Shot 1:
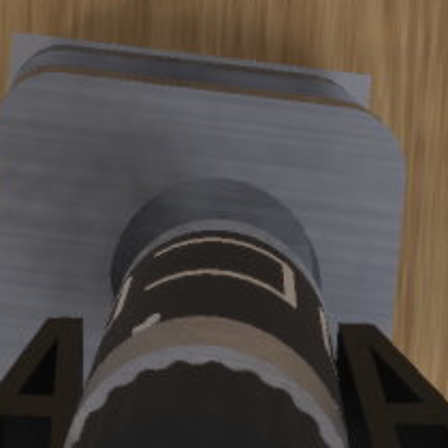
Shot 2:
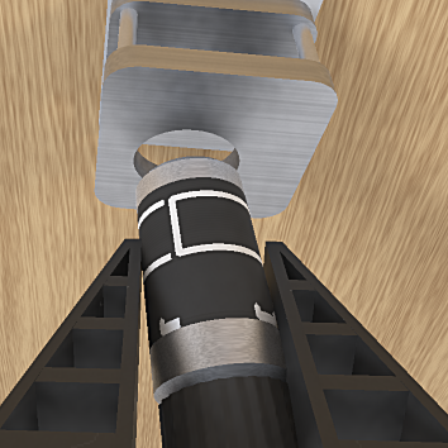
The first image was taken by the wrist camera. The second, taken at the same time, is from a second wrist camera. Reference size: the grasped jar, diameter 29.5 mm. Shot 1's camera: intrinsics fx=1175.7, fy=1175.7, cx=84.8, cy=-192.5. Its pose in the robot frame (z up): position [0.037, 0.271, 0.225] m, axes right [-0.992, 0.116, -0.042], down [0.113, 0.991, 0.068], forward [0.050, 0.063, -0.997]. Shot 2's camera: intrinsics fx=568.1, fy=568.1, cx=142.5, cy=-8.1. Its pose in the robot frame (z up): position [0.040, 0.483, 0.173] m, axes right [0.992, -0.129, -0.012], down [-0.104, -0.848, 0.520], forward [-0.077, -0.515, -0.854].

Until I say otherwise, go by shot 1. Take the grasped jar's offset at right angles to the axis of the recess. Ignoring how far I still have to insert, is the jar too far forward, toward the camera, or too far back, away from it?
It's too far back.
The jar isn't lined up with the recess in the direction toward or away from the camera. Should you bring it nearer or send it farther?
Nearer
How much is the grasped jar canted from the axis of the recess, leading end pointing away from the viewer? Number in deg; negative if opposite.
2
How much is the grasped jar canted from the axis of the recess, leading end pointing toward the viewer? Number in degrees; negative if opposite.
-2
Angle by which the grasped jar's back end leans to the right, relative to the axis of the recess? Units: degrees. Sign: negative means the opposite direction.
-7
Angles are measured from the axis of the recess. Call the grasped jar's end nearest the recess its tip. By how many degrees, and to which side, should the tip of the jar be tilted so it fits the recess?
7° to the left
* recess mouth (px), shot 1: (215, 285)
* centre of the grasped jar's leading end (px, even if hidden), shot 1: (220, 323)
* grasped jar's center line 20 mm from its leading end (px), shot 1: (215, 380)
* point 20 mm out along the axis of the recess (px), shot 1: (227, 336)
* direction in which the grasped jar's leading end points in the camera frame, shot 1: [0.14, 0.08, 0.99]
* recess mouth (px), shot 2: (186, 162)
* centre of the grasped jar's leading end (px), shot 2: (187, 182)
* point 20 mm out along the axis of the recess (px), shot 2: (188, 227)
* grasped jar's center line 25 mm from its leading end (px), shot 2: (202, 273)
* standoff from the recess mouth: 8.2 mm
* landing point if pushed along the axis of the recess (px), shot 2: (186, 157)
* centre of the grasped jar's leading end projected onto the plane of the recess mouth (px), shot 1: (215, 302)
